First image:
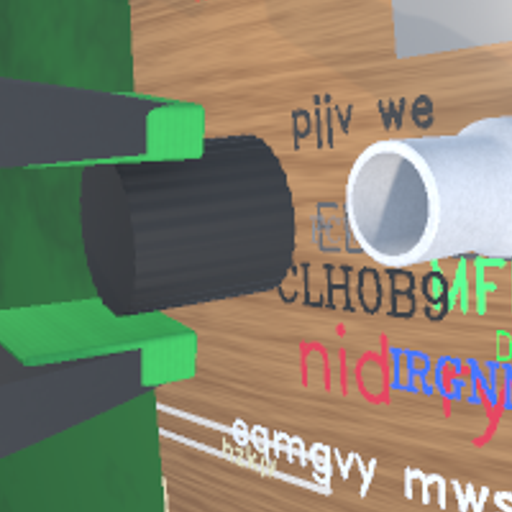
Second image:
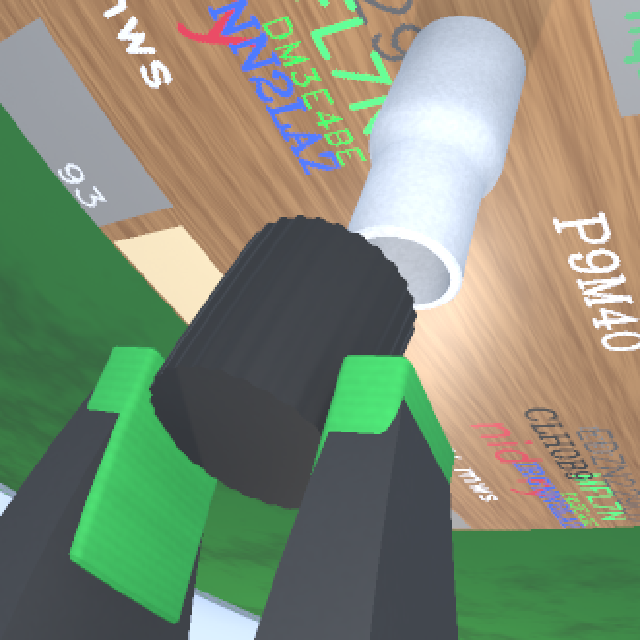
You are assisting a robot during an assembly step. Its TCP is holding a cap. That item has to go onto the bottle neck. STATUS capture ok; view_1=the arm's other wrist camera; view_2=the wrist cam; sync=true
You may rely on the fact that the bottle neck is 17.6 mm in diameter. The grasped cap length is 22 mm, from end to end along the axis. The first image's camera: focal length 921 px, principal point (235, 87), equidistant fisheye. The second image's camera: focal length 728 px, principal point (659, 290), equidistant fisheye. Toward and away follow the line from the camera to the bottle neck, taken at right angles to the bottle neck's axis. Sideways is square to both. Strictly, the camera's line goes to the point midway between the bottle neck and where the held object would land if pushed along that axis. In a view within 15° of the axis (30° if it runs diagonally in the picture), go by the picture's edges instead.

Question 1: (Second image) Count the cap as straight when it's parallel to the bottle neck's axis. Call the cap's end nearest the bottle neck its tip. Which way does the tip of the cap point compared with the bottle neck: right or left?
Right

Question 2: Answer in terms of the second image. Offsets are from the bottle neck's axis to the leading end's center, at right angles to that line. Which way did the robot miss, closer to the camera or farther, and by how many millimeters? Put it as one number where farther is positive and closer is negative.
-9.6 mm

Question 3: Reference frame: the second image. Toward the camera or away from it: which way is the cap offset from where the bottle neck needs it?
Toward

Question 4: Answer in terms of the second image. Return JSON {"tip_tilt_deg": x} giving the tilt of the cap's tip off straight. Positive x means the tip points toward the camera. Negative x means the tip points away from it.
{"tip_tilt_deg": -7}

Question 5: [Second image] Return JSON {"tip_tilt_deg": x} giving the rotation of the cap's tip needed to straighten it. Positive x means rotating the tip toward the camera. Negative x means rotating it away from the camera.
{"tip_tilt_deg": 7}

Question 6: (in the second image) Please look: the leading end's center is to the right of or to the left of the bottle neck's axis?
left

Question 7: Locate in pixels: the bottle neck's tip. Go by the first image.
(389, 204)

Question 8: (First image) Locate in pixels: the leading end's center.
(255, 213)

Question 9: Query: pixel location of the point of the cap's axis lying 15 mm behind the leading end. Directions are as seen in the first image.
(154, 227)

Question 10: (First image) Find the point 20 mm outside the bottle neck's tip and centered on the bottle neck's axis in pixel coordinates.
(277, 219)

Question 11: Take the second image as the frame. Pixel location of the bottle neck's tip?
(399, 272)

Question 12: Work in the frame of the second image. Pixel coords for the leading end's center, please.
(327, 294)

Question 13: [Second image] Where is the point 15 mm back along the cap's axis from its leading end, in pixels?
(272, 392)

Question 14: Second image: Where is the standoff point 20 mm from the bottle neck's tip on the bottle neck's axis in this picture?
(365, 400)

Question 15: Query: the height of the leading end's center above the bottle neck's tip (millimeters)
13.6 mm

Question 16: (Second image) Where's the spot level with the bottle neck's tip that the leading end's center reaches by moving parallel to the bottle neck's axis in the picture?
(358, 209)

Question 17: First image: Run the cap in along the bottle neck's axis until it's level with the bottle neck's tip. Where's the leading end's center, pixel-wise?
(327, 204)

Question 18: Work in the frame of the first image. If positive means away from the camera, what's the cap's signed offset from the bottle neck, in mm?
+12.3 mm
